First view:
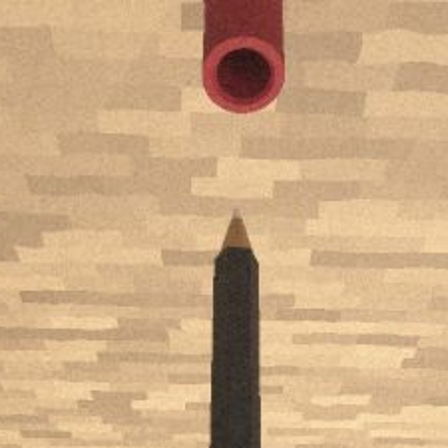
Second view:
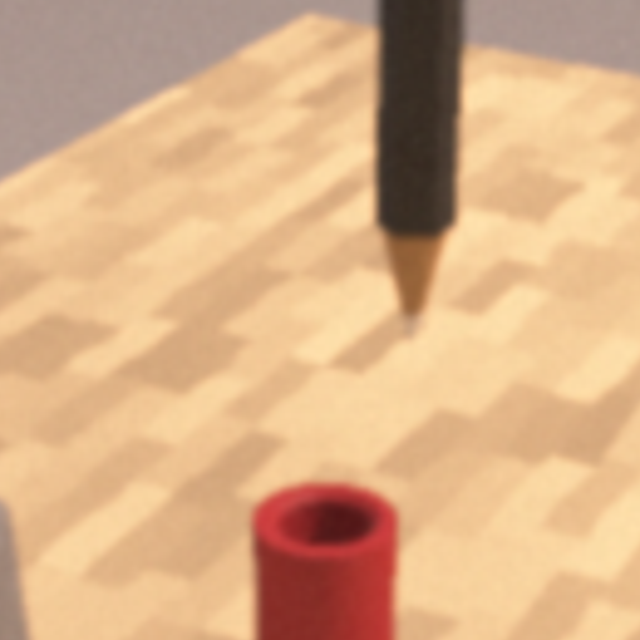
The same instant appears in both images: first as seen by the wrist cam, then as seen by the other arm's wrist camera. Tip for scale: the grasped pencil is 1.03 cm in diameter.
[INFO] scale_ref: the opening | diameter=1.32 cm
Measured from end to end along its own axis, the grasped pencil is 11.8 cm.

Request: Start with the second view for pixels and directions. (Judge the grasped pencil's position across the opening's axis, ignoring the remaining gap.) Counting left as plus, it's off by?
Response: -10.8 mm
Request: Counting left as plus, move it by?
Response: 10.8 mm
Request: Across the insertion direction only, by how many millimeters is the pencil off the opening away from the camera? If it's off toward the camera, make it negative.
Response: -6.5 mm
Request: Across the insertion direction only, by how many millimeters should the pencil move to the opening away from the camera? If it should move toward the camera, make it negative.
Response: +6.5 mm
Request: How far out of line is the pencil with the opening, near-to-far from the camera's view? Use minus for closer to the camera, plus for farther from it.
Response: -6.5 mm
